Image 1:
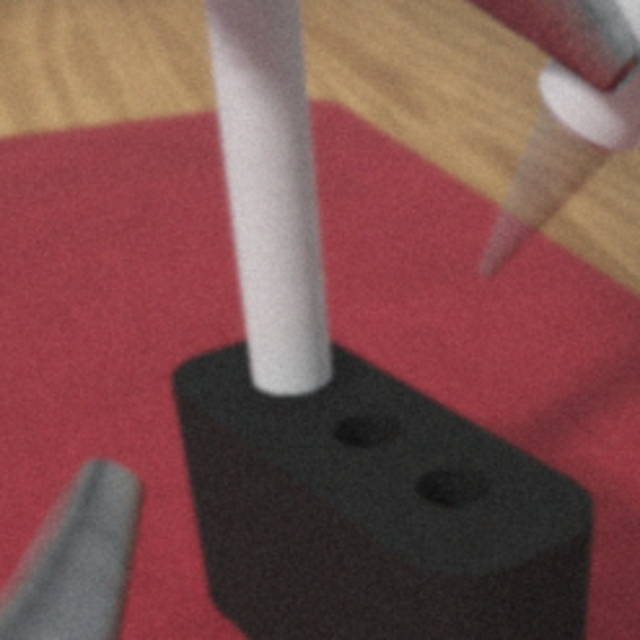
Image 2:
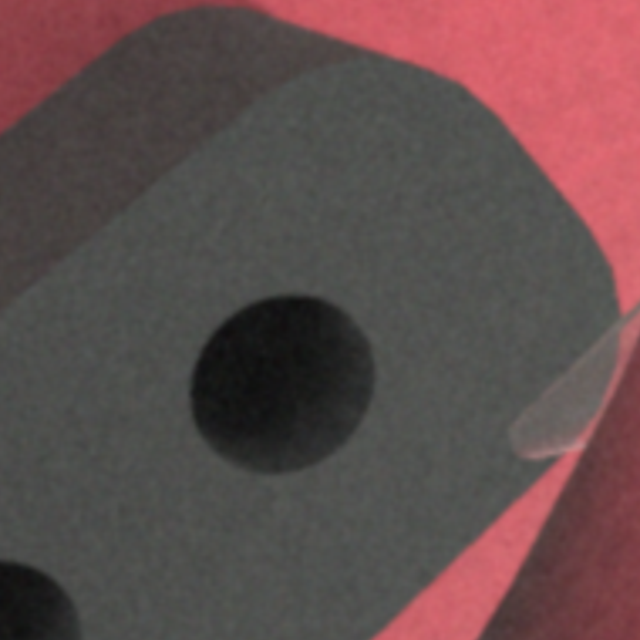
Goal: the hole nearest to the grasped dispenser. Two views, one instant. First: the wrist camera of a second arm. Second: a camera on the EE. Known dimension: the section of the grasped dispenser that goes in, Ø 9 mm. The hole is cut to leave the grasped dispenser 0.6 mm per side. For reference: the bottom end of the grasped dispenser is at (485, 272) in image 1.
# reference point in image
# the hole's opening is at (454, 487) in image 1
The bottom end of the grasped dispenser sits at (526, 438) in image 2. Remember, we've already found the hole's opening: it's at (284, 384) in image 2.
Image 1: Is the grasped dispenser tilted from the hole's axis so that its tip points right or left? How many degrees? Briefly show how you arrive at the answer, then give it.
Tip at (485, 272)
20 mm back along its center line: (579, 126)
If it were straight, that would be at (486, 82)
The difference has a component of 92.2 px right
At about 9.92 px/mm, that's 92.2 / 9.92 = 9.3 mm
Its rear end leans asin(9.3 / 20) = 28° that way, so its tip points left
So: left, 28°
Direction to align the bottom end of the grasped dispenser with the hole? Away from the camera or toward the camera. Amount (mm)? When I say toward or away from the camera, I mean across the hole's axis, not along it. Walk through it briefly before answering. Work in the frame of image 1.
Image 1: tip at (485, 272), hole at (454, 487)
Image 2: tip at (526, 438), hole at (284, 384)
Let g be the gap along the axis, d the offset away from image 1's camera, and s the offset to the right in image 1
s ≈ 3.9 mm
In image 1 it looks 24.0 mm out along the axis: 0.86 g + 0.52 d - 0.01 s = 24.0
In image 2 it looks 9.3 mm out along the axis: 0.32 g - 0.64 d - 0.7 s = 9.3
Solving: g = 30.2 mm, d = -3.7 mm
So: away, 3.7 mm
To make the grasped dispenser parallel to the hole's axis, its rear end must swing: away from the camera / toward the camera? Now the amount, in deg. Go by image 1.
away, 18°
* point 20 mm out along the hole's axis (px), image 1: (452, 344)
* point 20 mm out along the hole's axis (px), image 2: (384, 477)
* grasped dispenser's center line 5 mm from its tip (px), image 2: (589, 405)
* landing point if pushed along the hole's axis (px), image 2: (347, 307)
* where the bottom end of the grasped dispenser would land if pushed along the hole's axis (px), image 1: (484, 501)
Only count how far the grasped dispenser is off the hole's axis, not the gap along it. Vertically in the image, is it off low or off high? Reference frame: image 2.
High
